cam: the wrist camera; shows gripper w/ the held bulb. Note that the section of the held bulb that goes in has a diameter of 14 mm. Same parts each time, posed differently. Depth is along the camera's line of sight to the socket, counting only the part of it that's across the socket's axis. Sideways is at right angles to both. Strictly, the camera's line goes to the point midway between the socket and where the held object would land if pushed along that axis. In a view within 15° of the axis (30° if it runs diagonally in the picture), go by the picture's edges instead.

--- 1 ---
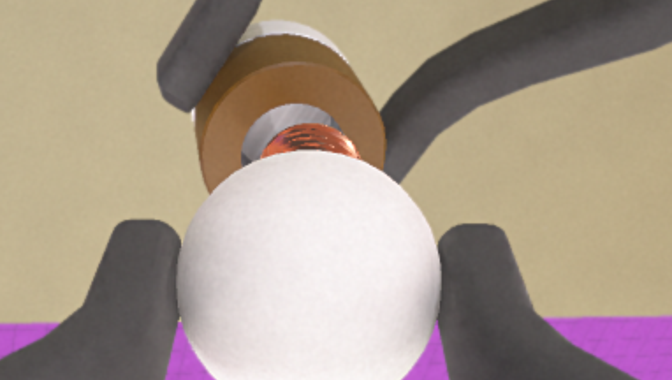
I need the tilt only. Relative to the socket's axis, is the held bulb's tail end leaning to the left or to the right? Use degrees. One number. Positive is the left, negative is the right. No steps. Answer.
9
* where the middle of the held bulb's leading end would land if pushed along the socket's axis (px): (295, 135)
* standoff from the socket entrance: 13.2 mm

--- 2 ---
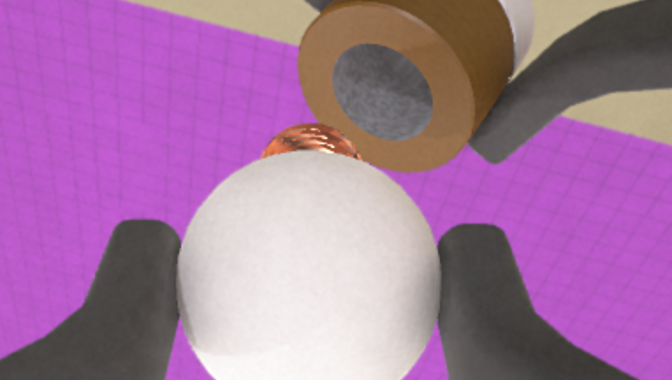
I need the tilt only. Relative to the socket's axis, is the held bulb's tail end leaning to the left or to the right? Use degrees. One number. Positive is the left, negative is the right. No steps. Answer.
-14
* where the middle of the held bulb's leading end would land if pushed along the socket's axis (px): (366, 101)
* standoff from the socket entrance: 16.7 mm

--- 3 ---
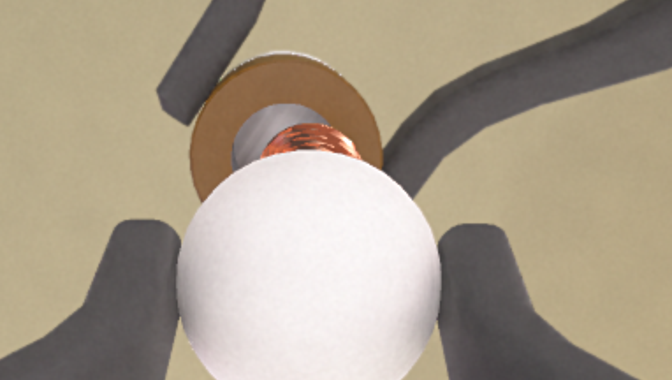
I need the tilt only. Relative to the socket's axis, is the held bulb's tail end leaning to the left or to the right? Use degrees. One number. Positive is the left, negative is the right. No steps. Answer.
3
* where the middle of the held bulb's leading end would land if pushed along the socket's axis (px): (306, 159)
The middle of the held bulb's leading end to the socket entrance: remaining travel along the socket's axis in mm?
Can't tell exactly when looking along the axis: about 1 to 16 mm. A side view would help.
